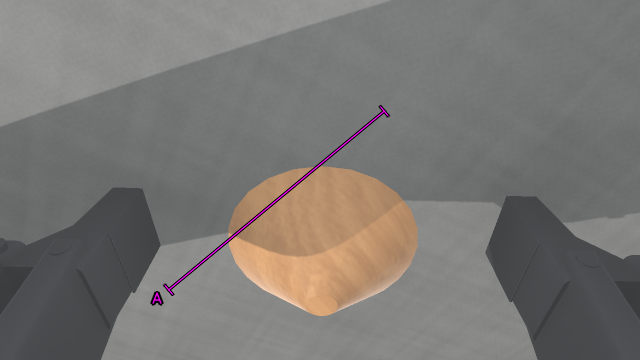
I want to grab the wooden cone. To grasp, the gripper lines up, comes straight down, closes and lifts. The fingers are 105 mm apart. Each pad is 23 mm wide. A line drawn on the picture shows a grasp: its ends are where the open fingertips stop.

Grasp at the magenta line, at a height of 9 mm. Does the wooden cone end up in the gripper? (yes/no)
no
